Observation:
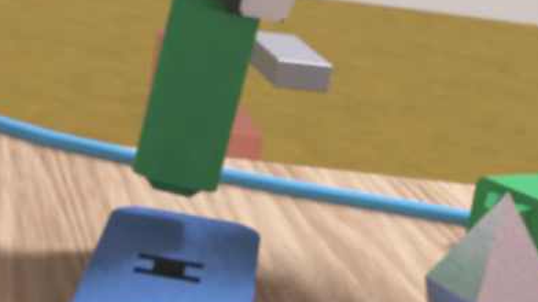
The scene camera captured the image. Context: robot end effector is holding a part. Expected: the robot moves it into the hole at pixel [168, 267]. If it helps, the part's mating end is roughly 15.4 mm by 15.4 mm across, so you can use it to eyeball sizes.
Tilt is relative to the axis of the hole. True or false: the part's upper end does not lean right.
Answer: false

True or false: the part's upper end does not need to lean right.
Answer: true

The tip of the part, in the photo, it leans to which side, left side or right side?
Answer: left

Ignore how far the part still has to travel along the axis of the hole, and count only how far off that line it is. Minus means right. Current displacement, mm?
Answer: 2.2 mm

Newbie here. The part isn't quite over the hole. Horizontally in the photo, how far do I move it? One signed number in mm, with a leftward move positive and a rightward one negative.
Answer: -2.2 mm

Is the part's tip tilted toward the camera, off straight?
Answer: No.

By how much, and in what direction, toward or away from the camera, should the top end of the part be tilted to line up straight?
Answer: 4° away from the camera

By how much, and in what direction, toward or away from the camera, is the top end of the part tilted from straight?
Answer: 4° toward the camera

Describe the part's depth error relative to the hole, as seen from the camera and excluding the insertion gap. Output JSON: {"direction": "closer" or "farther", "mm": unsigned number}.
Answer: {"direction": "farther", "mm": 33.3}

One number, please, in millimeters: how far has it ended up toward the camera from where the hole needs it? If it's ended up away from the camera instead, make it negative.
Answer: -33.3 mm
